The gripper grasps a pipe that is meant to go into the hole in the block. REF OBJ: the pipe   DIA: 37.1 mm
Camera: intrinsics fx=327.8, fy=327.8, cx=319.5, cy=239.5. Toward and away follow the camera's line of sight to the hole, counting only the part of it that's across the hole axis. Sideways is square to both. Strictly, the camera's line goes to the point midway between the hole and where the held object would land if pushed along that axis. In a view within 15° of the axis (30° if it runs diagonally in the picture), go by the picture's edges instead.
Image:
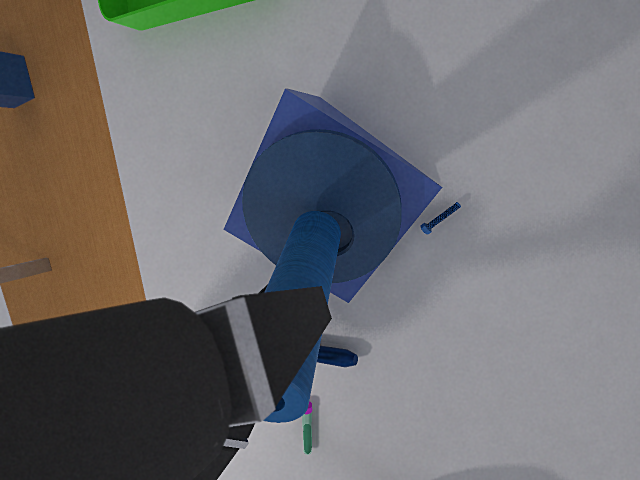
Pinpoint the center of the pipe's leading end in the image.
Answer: (316, 232)
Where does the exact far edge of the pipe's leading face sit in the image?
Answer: (308, 249)
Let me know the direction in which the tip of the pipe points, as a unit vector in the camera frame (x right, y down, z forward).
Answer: [0.15, -0.54, 0.83]
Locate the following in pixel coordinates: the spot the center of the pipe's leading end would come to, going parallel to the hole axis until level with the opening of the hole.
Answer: (319, 226)
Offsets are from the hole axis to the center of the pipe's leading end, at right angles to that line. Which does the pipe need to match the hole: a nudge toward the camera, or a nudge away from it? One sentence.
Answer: It needs a nudge away from the camera.
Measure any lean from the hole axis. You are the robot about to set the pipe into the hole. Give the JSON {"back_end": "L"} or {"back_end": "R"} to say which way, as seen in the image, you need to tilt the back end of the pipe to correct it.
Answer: {"back_end": "L"}
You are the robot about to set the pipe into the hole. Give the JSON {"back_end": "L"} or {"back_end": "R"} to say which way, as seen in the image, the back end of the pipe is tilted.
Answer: {"back_end": "R"}
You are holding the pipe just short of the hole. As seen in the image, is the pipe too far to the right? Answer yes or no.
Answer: No
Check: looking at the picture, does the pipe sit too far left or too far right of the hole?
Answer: Too far left
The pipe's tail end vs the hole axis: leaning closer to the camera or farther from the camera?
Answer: farther
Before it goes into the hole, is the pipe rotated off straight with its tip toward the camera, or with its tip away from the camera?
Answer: It's rotated with its tip toward the camera.
